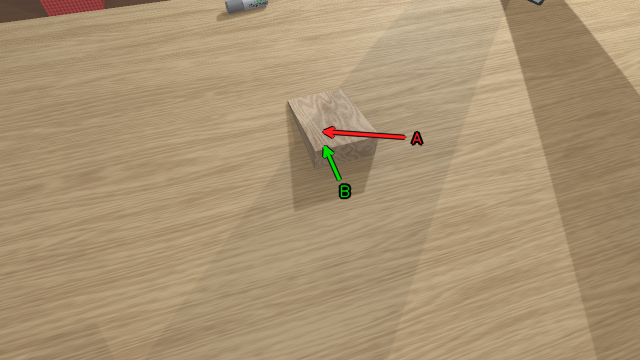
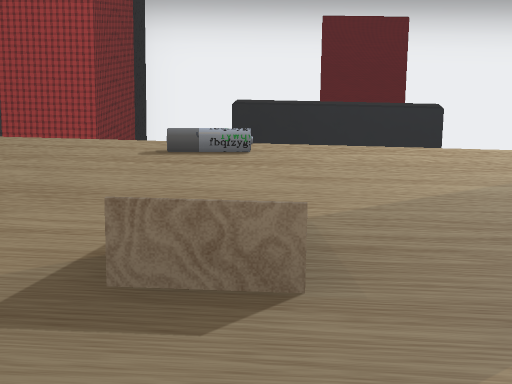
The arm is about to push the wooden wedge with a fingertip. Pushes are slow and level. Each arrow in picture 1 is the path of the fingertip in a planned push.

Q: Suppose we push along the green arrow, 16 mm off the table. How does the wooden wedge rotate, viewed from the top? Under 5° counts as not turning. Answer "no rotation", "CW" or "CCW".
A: CW

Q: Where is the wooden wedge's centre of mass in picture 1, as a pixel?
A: [333, 129]
